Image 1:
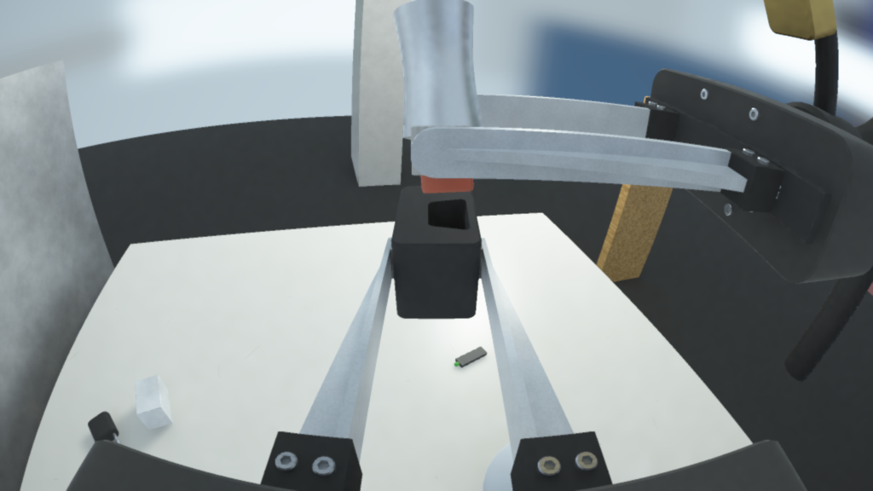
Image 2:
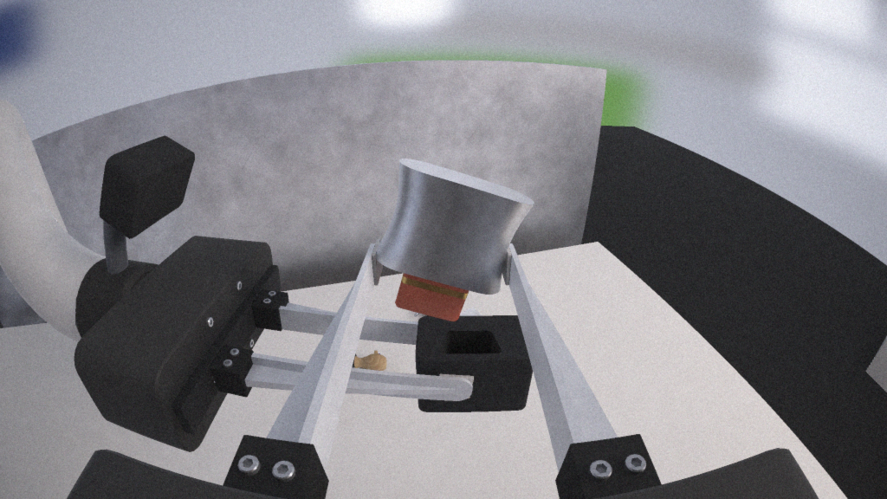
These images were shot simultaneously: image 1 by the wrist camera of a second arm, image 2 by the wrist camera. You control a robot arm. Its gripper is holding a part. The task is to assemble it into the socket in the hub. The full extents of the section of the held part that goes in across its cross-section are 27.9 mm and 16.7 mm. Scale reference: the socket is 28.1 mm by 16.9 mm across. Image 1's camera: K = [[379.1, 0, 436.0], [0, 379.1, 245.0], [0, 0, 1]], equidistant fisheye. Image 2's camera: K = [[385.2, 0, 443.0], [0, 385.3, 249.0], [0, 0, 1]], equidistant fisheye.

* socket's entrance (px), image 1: (447, 213)
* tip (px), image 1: (447, 188)
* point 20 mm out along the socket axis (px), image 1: (448, 168)
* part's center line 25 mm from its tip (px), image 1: (441, 116)
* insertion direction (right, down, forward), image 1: [0.00, 0.85, 0.53]
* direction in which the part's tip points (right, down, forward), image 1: [0.08, 0.96, 0.26]
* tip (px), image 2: (426, 305)
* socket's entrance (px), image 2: (469, 341)
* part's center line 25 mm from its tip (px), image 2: (443, 255)
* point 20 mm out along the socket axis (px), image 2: (471, 306)
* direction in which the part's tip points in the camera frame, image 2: [-0.29, 0.89, 0.35]
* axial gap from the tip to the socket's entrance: 20.0 mm
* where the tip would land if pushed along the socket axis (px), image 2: (427, 340)
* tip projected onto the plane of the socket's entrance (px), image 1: (446, 237)

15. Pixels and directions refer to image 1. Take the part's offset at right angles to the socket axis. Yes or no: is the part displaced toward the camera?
Yes

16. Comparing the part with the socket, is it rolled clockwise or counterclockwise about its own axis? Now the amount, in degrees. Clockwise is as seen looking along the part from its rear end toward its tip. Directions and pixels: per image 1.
0.3 deg counterclockwise

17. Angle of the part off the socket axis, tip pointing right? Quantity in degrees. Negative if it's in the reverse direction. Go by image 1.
4.9

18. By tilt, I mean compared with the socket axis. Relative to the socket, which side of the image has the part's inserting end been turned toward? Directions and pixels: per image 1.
Right

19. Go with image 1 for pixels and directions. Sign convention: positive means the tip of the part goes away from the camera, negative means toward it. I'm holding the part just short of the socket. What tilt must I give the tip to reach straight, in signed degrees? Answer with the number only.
17.0
